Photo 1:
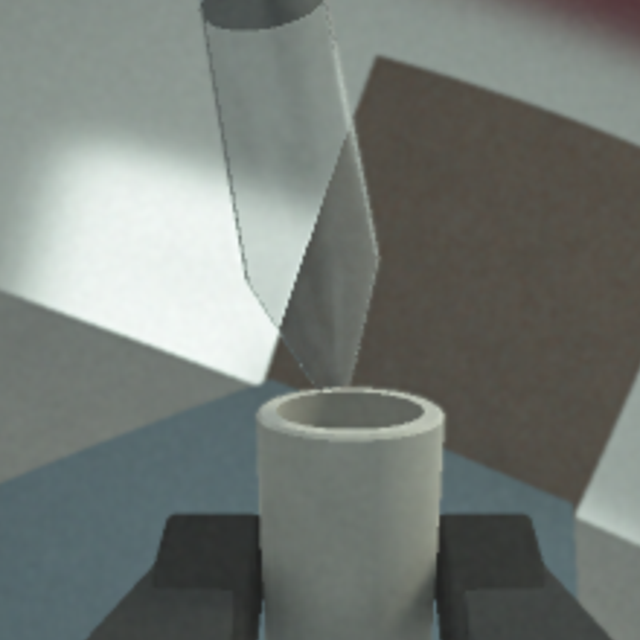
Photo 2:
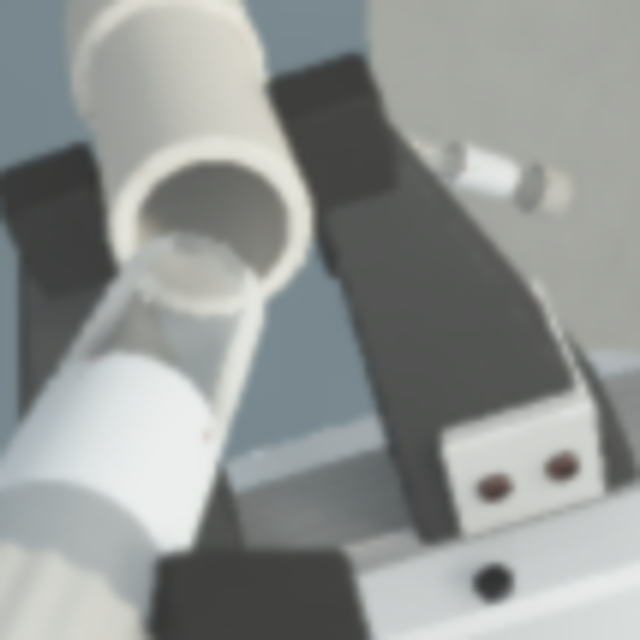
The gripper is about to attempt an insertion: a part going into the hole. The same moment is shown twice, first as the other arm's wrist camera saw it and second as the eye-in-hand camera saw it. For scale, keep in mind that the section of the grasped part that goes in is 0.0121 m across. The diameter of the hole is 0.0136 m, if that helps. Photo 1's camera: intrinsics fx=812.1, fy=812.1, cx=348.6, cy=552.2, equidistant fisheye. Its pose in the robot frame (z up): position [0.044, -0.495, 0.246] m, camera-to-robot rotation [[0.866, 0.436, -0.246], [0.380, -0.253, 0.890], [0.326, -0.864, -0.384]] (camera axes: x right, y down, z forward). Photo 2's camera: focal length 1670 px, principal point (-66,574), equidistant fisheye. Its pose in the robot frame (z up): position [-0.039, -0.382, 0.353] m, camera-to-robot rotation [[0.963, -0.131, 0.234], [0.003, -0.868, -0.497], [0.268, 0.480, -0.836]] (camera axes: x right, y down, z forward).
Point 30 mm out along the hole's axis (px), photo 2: (263,419)
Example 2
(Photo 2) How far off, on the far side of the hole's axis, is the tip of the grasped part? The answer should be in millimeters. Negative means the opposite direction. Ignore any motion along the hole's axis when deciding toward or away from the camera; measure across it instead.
2.0
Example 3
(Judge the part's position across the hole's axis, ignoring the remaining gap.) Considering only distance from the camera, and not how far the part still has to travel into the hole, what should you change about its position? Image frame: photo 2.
Move it closer to the camera
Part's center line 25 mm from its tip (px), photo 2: (158,368)
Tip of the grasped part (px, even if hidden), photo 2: (205,267)
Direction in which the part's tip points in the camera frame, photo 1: [0.17, 0.97, 0.18]
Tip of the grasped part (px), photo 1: (333,388)
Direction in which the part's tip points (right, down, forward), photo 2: [0.28, -0.46, 0.84]
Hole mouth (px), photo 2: (212,230)
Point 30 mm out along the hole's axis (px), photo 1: (352,78)
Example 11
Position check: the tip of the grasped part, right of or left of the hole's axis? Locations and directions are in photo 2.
Left
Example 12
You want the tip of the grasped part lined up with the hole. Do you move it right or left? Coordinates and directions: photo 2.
Right
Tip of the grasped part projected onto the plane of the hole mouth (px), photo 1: (333,414)
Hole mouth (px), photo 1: (350,408)
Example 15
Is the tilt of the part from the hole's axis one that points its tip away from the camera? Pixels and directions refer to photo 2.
Yes
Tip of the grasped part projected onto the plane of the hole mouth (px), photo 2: (202,254)
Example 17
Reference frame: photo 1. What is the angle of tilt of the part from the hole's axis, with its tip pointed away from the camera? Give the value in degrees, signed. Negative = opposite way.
-15
